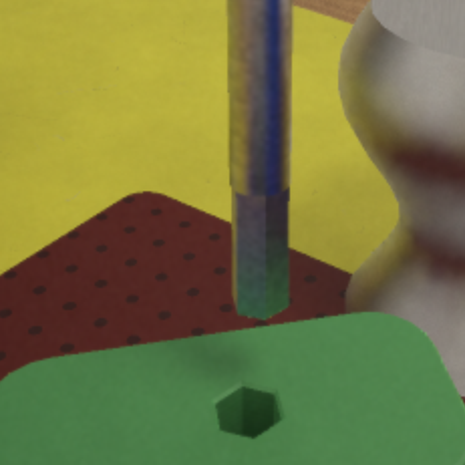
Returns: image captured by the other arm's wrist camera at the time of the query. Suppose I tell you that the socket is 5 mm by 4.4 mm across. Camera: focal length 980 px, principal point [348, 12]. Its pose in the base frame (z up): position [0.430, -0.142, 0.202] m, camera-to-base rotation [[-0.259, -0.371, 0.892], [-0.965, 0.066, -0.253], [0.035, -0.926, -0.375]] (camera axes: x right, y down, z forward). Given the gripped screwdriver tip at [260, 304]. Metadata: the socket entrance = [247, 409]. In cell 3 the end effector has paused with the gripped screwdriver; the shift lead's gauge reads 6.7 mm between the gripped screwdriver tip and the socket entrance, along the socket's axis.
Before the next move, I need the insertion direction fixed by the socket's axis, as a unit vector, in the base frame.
[0.02, 0.00, -1.00]

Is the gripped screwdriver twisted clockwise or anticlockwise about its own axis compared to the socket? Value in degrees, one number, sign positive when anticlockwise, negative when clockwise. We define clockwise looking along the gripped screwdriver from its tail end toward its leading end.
0

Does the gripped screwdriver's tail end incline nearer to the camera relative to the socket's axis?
No

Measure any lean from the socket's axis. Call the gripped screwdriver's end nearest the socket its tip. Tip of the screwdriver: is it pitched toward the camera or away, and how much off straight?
Toward, 4°

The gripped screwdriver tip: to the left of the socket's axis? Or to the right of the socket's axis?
Right

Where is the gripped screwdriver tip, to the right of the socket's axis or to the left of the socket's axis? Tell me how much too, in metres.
0.001 m right

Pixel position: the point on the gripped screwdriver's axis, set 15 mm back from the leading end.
[260, 114]

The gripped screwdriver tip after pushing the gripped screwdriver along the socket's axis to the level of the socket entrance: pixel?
[259, 376]

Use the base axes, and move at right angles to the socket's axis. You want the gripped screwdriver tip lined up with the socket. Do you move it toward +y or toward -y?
+y

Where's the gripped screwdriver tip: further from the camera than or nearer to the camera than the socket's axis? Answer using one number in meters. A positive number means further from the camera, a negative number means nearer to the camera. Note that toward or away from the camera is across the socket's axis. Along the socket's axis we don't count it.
0.003

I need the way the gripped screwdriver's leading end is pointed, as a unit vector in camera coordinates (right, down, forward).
[-0.03, 0.94, 0.33]

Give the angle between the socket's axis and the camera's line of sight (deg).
45

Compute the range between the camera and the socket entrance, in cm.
7.6 cm

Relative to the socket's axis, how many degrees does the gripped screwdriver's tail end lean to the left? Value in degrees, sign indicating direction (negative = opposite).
0

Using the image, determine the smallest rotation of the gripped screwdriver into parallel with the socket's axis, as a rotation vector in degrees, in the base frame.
[0, -4, 0]

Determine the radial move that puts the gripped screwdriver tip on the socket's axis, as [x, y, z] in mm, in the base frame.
[-2.9, 1.4, 0.0]
